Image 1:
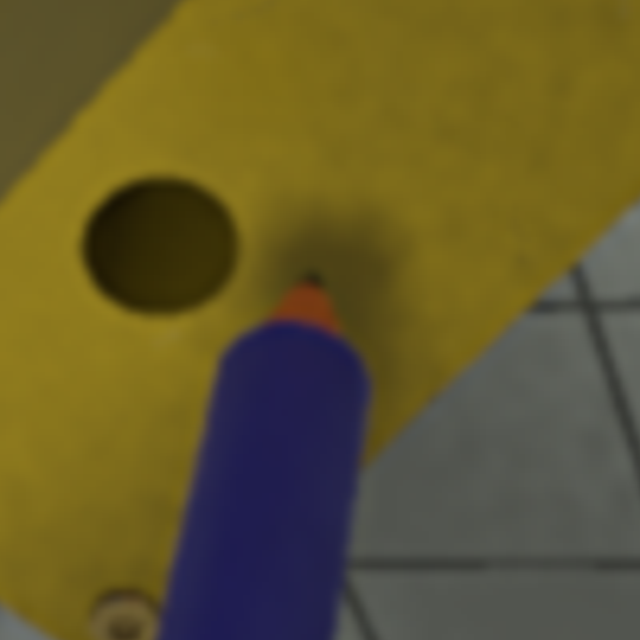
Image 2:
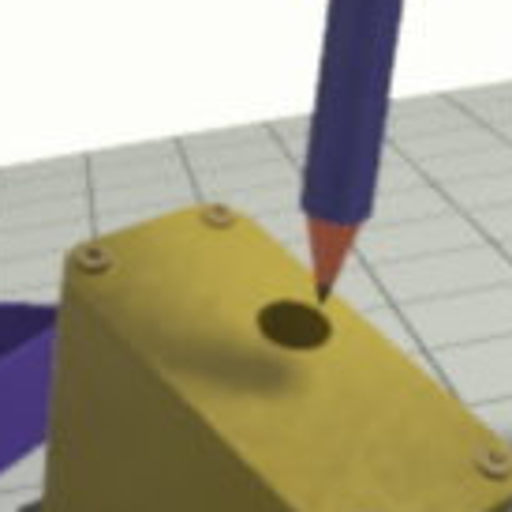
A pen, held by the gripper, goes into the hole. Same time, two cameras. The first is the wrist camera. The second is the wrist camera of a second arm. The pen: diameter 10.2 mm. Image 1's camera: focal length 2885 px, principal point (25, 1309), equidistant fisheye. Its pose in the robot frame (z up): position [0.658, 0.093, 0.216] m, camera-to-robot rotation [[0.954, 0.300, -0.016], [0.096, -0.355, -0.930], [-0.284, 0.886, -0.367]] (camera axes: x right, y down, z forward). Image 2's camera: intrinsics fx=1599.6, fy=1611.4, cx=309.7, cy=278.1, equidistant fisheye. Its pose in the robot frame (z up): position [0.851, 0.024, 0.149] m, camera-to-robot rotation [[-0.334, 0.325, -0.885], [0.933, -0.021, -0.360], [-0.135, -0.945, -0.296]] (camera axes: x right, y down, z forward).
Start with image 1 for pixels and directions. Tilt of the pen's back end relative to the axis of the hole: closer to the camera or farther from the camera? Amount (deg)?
Farther, 2.7 degrees
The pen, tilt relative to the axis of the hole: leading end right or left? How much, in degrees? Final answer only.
Right, 10.0 degrees
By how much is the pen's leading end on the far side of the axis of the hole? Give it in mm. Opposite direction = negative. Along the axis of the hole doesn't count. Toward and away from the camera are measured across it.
-2.1
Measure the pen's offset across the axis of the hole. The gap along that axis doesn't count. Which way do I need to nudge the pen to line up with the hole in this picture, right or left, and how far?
Left, 10.3 mm
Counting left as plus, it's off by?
-10.3 mm
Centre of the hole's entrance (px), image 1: (160, 247)
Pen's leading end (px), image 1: (312, 278)
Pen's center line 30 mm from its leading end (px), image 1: (269, 516)
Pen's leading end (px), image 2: (321, 303)
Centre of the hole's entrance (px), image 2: (294, 324)
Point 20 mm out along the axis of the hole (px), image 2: (317, 217)
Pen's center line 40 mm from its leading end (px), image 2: (361, 33)
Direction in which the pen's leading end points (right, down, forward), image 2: [-0.13, 0.88, 0.46]
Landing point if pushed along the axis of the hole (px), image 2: (305, 372)
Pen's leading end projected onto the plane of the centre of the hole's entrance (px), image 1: (297, 203)
